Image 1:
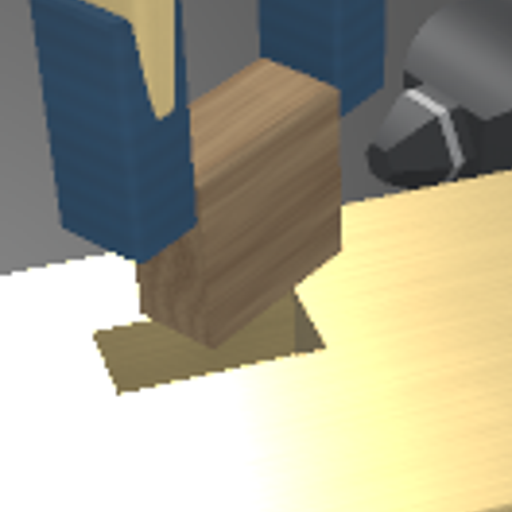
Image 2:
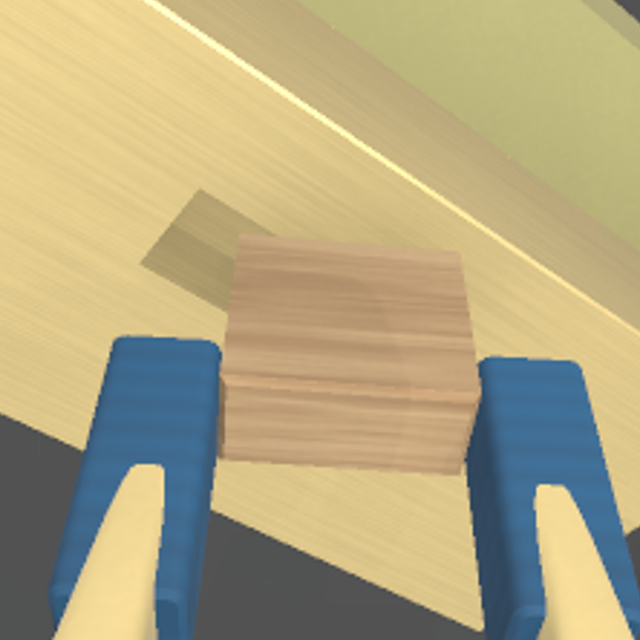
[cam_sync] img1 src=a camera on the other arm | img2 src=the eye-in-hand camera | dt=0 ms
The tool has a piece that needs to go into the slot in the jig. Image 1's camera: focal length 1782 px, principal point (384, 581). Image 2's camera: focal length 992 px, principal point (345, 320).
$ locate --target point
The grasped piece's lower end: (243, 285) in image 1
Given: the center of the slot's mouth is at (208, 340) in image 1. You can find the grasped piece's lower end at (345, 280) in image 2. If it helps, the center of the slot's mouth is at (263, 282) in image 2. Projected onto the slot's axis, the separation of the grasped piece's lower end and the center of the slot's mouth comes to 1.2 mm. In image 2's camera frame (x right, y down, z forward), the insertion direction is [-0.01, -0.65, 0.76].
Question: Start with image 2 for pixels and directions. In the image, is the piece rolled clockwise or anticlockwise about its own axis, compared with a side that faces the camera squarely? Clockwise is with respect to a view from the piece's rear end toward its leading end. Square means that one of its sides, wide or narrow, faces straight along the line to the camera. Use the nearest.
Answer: clockwise

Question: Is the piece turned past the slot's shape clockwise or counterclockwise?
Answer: counterclockwise

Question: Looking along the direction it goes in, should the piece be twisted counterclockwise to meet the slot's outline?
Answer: No.

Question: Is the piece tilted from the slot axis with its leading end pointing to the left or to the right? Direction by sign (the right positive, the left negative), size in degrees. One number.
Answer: 1

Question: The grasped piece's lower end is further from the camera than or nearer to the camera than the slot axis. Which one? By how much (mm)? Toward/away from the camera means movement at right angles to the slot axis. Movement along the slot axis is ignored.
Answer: 2 mm nearer

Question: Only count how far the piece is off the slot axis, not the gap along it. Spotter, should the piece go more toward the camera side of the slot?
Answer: No
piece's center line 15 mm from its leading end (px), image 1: (234, 163)
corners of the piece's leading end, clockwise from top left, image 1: (149, 317), (271, 226), (334, 255), (213, 349)
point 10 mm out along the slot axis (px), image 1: (202, 259)
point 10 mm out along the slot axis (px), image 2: (258, 349)
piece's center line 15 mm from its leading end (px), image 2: (345, 386)
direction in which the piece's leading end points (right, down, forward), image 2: [0.00, -0.64, 0.77]
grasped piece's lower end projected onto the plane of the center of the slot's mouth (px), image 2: (345, 272)
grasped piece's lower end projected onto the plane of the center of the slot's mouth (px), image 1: (244, 295)

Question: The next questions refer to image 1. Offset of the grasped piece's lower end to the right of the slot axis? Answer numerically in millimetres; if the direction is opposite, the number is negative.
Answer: 4

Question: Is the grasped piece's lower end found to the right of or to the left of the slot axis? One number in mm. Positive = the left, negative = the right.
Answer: -4
